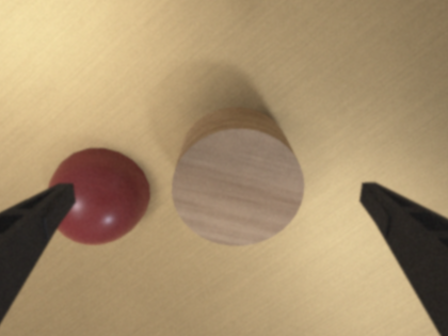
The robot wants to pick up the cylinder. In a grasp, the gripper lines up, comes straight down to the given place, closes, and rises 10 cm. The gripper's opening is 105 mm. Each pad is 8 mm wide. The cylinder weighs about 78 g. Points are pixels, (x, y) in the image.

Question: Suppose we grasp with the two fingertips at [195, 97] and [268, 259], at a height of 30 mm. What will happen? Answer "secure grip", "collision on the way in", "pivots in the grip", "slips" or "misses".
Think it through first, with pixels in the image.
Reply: Way in: clear.
The fingers overlap it by 4 mm from their tips.
Width at the pads: 68 mm
Once gripped, the pads press on it head-on.
Weight: about 78 g
Center of mass: [236, 173], 1 mm horizontally from the middle of where it's gripped
The pads can hold that.
Answer: secure grip
